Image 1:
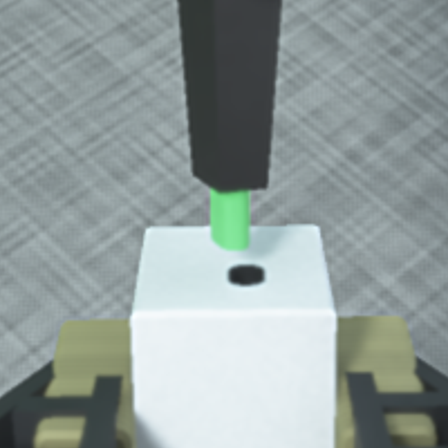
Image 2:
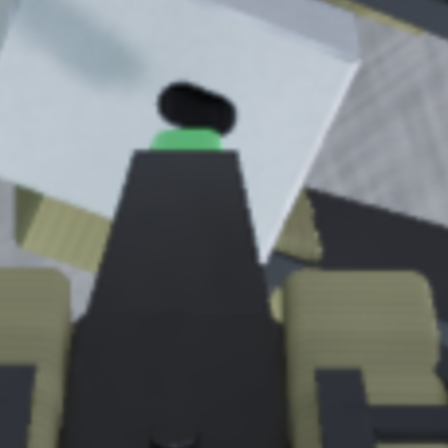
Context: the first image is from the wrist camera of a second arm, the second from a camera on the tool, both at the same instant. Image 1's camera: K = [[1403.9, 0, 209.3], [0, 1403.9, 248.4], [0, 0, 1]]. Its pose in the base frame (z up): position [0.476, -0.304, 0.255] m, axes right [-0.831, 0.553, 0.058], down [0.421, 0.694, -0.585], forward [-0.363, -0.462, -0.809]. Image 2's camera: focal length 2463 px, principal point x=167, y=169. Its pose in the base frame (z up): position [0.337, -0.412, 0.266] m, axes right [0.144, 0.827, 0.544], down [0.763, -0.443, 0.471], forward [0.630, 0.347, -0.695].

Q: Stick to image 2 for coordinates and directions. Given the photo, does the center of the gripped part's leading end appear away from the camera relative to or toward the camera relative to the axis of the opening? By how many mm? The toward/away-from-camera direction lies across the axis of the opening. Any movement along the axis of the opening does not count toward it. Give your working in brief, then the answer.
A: Image 2: leading end at x=186, y=146, opening at x=197, y=110
Image 1: leading end at x=229, y=243, opening at x=246, y=275
Let g be the gap along the axis, d the offset away from image 2's camera, and s the offset to the right in image 2
s ≈ -0.6 mm
In image 2 it looks 2.2 mm out along the axis: 0.39 g + 0.92 d = 2.2
In image 1 it looks 2.7 mm out along the axis: 0.93 g - 0.14 d - 0.33 s = 2.7
Solving: g = 2.9 mm, d = 1.2 mm
Answer: Away, 1.2 mm

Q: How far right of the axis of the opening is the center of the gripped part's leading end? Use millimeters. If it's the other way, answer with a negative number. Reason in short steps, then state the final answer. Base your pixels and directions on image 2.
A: Leading end at x=186, y=146, opening at x=197, y=110
Gap along the axis ≈ 2.8 mm
Pushed straight in, it lands at x=187, y=128
Its miss has a component of 10.3 px left
Scale that way ≈ 15.95 px/mm
Offset = 10.3 / 15.95 = 0.6 mm
Answer: -0.6

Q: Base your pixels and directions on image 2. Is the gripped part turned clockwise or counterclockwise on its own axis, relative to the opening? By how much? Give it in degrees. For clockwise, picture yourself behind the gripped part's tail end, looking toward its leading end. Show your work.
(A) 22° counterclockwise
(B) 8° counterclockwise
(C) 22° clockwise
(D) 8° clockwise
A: Across its leading end, its midline runs from x=150, y=145 to x=223, y=147
Matched to the opening, that would run from x=153, y=133 to x=220, y=159
So it's rolled about 22° counterclockwise
Answer: A

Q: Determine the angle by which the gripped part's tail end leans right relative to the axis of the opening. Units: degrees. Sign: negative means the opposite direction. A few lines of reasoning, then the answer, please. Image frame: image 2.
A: Leading end at x=186, y=146
30 mm back along its center line: x=177, y=380
If it were straight, that would be at x=185, y=386
The difference has a component of 7.7 px left
At about 19.75 px/mm, that's 7.7 / 19.75 = 0.4 mm
Its tail end leans asin(0.4 / 30) = 1° that way, so its leading end points right
Answer: -1
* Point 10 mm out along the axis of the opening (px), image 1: x=245, y=161
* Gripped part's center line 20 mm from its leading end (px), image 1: x=228, y=3
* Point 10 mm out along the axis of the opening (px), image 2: x=197, y=177
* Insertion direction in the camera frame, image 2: [0.01, -0.41, 0.91]
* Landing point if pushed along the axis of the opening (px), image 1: x=230, y=274
